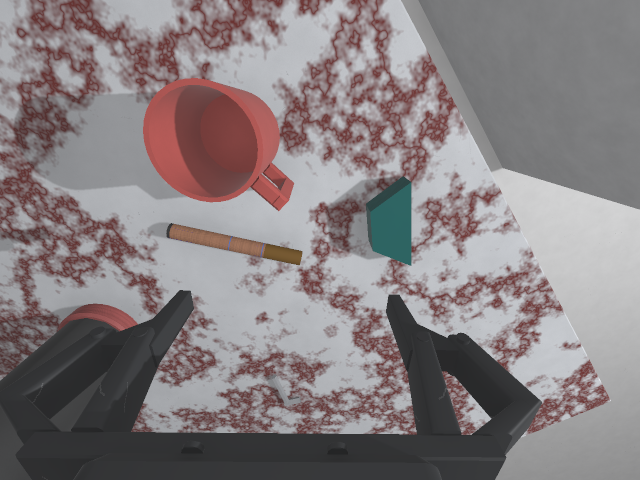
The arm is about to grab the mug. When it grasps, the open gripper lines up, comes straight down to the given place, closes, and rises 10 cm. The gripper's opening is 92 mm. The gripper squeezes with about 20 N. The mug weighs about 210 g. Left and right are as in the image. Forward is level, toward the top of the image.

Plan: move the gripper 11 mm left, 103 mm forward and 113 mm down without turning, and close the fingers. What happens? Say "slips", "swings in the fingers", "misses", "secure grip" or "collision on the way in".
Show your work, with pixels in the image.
Open fingertips: (214, 74) and (348, 79)
Their height above the table: 59 mm
Way in: a finger hits the mug at (186, 78).
Answer: collision on the way in

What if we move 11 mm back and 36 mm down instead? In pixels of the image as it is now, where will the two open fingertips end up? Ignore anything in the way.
(219, 278) and (371, 282)

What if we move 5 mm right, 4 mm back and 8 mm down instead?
(210, 296) and (391, 299)
